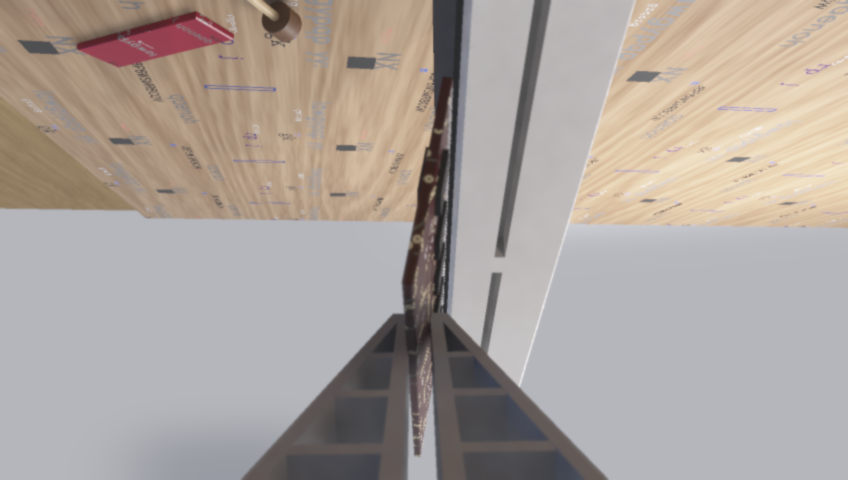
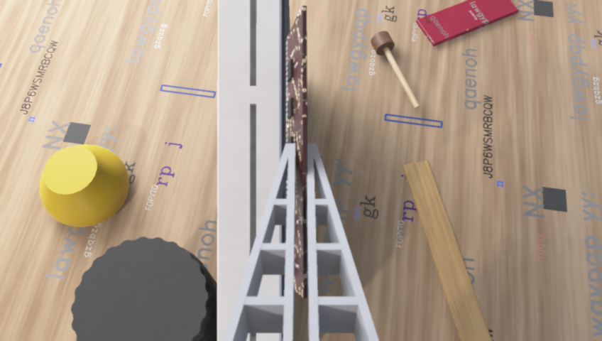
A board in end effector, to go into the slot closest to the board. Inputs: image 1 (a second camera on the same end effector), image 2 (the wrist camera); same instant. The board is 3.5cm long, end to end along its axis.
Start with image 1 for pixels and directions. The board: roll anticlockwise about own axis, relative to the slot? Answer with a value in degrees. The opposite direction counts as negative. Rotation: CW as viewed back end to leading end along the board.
0
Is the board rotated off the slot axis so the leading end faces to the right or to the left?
right
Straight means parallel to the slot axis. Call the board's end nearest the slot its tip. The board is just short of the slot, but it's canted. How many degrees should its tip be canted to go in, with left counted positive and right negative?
+10°
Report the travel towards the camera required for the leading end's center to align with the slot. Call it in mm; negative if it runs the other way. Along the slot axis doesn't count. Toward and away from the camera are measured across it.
+23.2
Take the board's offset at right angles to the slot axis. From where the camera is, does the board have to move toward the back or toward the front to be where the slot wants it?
front
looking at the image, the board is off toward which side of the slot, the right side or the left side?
the left side
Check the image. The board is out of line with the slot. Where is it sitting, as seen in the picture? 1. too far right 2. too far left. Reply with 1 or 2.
2
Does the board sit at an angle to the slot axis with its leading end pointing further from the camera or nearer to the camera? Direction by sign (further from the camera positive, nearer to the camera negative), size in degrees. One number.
-2
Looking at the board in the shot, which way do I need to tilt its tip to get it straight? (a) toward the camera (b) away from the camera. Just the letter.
b
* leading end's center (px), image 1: [442, 233]
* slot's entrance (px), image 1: [521, 124]
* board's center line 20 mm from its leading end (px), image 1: [427, 321]
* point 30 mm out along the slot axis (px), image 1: [538, 264]
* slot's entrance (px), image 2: [253, 221]
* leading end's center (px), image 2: [288, 159]
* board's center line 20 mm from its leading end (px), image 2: [296, 153]
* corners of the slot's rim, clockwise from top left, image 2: [249, 107], [256, 107], [256, 337], [249, 337]
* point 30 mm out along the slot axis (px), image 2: [244, 228]
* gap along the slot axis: 7.5 mm
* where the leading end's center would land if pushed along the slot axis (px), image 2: [288, 159]
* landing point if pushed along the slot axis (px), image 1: [441, 203]
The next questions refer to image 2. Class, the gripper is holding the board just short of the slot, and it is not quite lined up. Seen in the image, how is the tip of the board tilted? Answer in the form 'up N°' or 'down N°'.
down 3°
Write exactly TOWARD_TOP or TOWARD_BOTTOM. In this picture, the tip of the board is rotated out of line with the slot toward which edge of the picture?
TOWARD_BOTTOM
